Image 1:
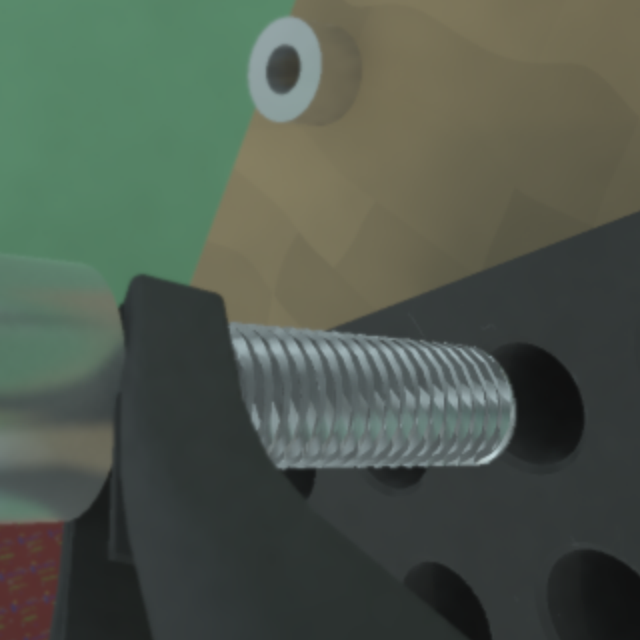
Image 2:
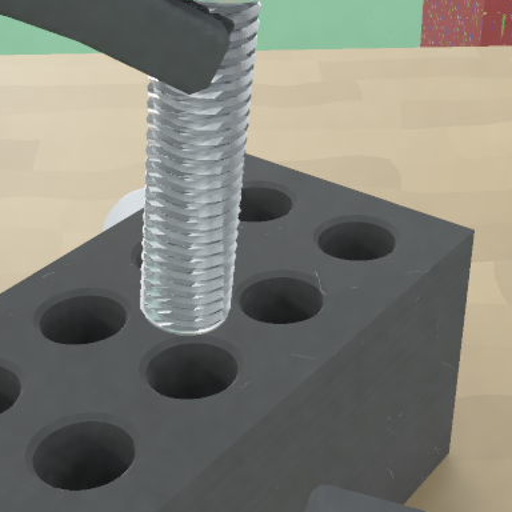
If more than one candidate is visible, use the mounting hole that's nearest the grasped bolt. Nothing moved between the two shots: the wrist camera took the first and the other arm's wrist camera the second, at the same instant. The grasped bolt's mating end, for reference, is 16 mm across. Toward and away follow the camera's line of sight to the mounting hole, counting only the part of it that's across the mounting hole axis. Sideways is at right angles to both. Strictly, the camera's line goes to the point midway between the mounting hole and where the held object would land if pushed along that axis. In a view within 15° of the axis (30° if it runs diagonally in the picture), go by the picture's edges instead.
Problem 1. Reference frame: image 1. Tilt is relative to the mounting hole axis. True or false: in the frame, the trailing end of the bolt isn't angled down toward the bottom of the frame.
True

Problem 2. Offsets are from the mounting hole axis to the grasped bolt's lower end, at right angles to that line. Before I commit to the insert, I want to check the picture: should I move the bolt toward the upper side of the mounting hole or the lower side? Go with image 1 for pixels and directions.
Move it toward the lower side in the picture.

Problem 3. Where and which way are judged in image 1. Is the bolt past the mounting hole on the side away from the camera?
No

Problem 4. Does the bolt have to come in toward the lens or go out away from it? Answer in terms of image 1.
out
